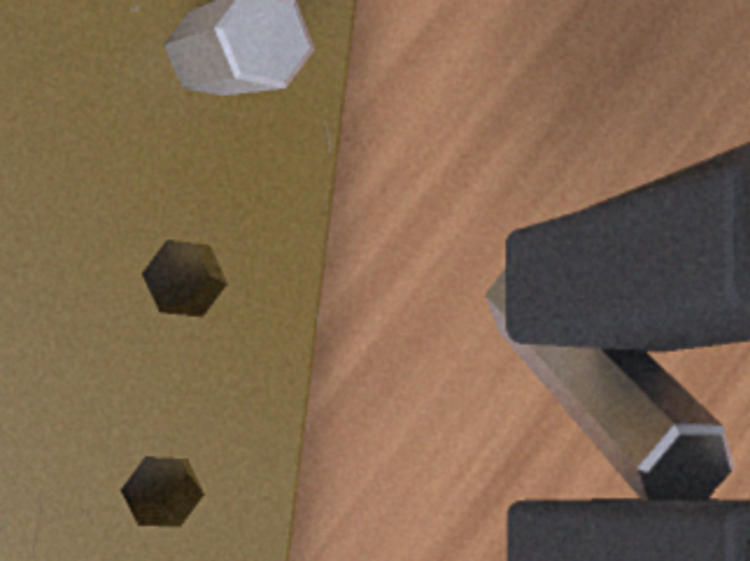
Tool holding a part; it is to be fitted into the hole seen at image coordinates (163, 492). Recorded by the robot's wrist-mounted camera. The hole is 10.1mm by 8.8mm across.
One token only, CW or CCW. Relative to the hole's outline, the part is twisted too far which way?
CCW
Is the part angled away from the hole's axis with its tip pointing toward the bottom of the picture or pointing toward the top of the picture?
up
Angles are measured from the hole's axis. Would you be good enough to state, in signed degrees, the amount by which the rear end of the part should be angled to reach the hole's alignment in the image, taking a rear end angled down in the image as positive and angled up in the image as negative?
-15.6°
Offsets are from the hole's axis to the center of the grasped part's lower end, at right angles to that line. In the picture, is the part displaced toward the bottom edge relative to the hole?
No
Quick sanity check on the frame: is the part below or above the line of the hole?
Above
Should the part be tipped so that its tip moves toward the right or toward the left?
Its tip should move toward the left.
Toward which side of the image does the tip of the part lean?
Right
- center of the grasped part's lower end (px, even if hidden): (524, 294)
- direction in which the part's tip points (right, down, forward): [-0.40, -0.48, 0.78]
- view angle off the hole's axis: 16.5°
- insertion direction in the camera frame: [-0.45, -0.22, 0.86]
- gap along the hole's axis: 29.3 mm
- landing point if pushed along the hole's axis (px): (433, 270)
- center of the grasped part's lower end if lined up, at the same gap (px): (209, 558)
